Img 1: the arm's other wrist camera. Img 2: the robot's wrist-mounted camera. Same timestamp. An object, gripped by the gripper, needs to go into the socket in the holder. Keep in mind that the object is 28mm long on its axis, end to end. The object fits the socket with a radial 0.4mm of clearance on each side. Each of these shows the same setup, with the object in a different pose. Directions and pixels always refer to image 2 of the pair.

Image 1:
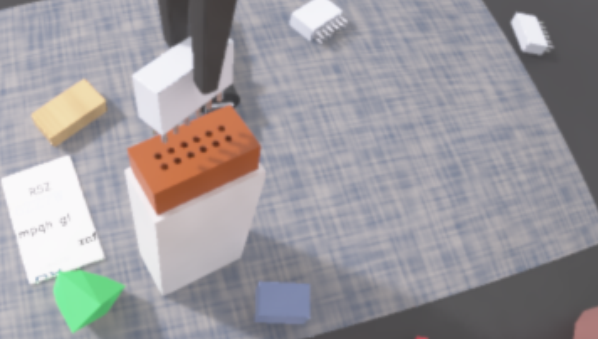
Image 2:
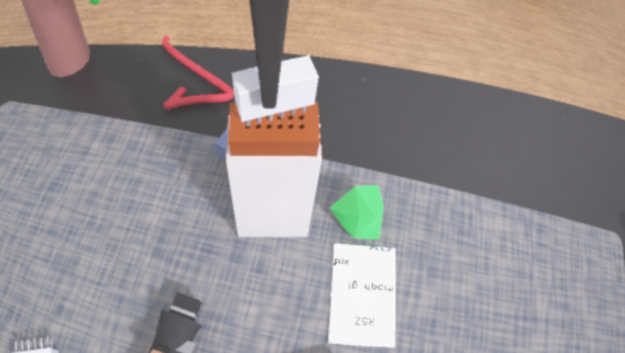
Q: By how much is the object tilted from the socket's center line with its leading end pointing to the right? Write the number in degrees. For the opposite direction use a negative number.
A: 0
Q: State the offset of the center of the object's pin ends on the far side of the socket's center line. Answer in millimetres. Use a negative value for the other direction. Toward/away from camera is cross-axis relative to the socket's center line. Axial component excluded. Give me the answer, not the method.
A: -3.9
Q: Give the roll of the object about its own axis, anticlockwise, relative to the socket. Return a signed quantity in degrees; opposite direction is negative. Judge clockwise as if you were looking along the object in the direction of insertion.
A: 16
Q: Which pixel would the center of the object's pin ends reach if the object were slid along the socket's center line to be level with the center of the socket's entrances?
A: [274, 128]

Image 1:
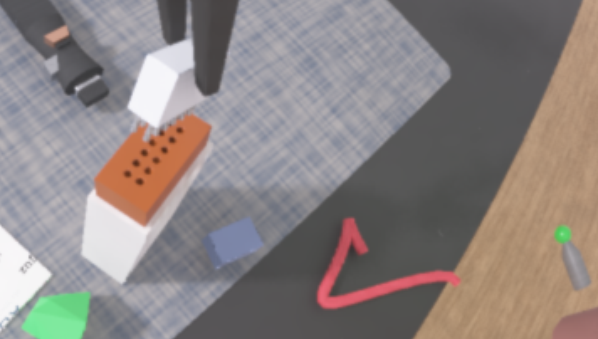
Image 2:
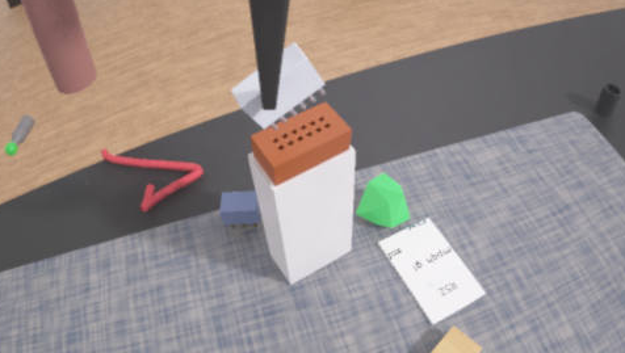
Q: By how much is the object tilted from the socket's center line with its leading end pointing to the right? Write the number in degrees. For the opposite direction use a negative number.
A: 23
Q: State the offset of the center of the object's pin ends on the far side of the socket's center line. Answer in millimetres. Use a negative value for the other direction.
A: -0.8
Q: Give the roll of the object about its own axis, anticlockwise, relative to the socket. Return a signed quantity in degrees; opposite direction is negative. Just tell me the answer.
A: -6
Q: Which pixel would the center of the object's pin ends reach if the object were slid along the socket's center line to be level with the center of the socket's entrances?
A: [297, 133]

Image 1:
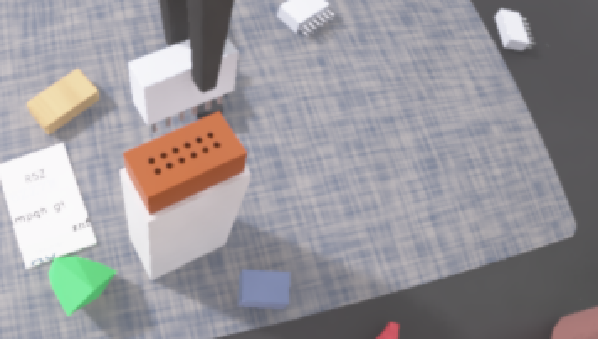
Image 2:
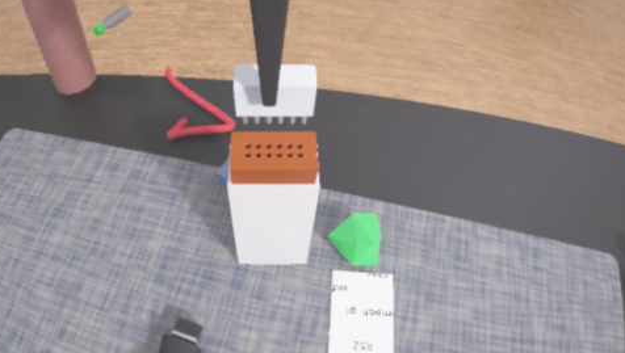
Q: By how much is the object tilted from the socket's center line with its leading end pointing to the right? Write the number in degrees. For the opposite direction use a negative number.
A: 0
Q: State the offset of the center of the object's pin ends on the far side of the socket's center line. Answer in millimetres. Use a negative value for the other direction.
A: 0.0
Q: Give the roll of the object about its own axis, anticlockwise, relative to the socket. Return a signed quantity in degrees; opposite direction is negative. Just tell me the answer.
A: 0
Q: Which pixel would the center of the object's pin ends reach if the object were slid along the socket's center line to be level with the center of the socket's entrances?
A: [273, 150]

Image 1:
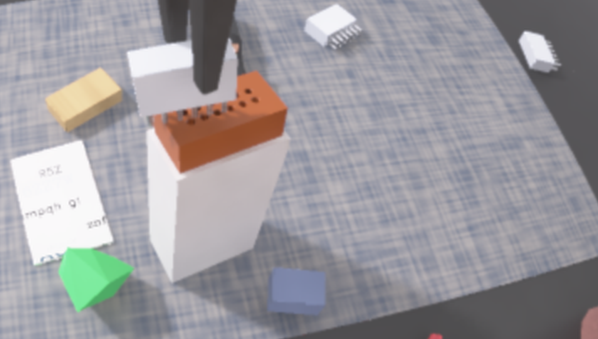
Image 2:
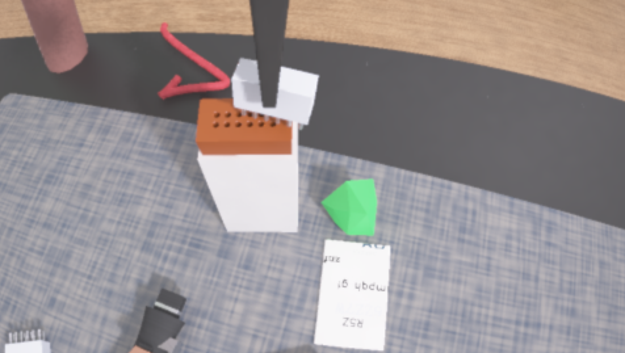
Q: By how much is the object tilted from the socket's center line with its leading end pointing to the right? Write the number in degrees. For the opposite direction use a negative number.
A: -5
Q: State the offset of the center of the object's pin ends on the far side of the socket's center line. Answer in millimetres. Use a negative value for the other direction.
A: -2.7
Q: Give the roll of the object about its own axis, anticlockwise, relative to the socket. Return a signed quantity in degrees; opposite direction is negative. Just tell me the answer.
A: -14
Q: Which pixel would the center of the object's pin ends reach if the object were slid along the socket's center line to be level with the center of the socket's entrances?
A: [273, 119]
